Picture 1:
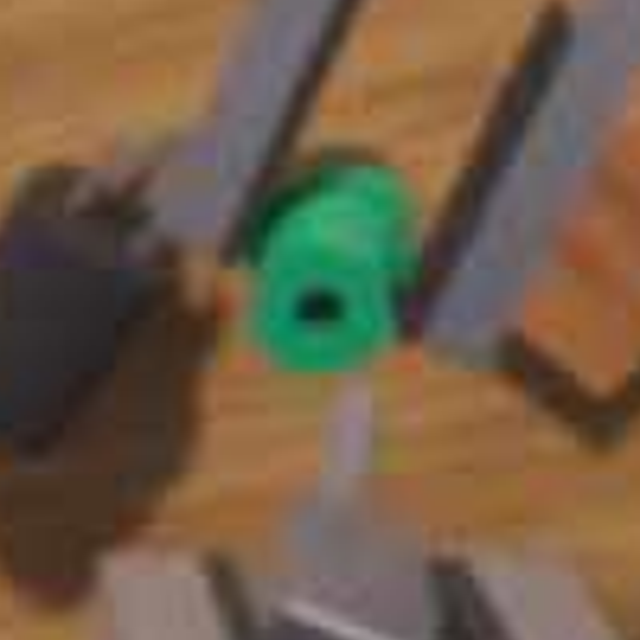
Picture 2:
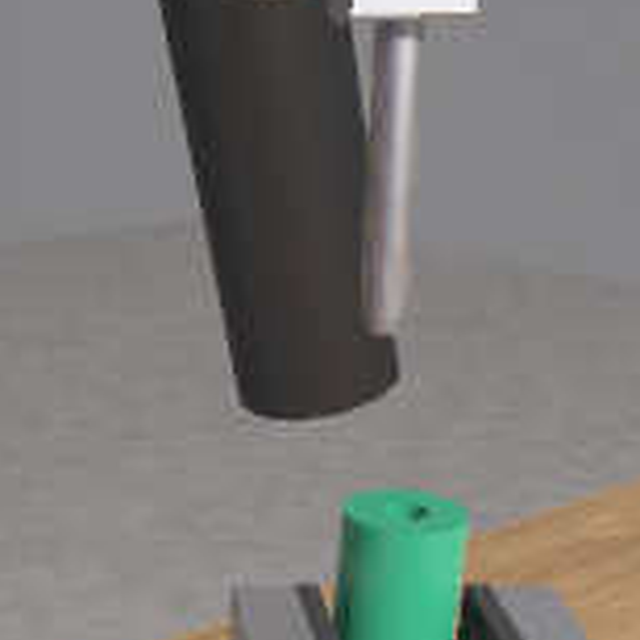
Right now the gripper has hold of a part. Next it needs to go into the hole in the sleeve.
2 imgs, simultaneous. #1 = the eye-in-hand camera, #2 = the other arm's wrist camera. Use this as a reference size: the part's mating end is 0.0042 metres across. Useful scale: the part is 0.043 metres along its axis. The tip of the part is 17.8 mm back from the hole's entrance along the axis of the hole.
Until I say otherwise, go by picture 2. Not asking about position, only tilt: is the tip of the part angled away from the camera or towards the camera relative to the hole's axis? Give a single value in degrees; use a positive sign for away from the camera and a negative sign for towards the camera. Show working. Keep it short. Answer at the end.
If it were straight, the part would be seen about 76° from end-on
It's seen about 79° from end-on
Its tail end leans 79 - 76 = 3° away from the camera, so its tip points towards the camera
Answer: -3

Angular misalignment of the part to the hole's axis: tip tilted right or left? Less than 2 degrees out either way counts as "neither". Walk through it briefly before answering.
Tip at [382, 332]
20 mm back along its center line: [394, 103]
If it were straight, that would be at [405, 104]
The difference has a component of 11.1 px left
At about 11.85 px/mm, that's 11.1 / 11.85 = 0.9 mm
Its tail end leans asin(0.9 / 20) = 3° that way, so its tip points right
Answer: Right

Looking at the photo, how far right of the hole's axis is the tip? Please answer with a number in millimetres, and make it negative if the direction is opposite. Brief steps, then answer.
Tip at [382, 332], hole at [405, 510]
Gap along the axis ≈ 17.8 mm
Pushed straight in, it lands at [363, 513]
Its miss has a component of 41.0 px left
Scale that way ≈ 10.6 px/mm
Offset = 41.0 / 10.6 = 3.9 mm
Answer: -3.9

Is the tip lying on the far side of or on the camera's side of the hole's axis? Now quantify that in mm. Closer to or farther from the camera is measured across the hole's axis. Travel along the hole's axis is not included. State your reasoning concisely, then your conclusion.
Picture 2: tip at [382, 332], hole at [405, 510]
Picture 1: tip at [358, 402], hole at [319, 313]
Let g be the gap along the axis, d the offset away from picture 2's camera, and s the offset to the right in picture 2
s ≈ -3.9 mm
In picture 2 it looks 16.0 mm out along the axis: 0.94 g + 0.35 d = 16.0
In picture 1 it looks 6.3 mm out along the axis: 0.34 g + 0.83 d - 0.45 s = 6.3
Solving: g = 17.7 mm, d = -1.8 mm
Answer: Camera's side, 1.8 mm

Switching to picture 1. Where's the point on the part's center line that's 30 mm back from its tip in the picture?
[337, 593]

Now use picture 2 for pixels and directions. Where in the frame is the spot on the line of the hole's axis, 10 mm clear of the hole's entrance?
[416, 411]

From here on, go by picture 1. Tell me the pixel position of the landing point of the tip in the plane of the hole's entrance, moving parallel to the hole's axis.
[369, 325]
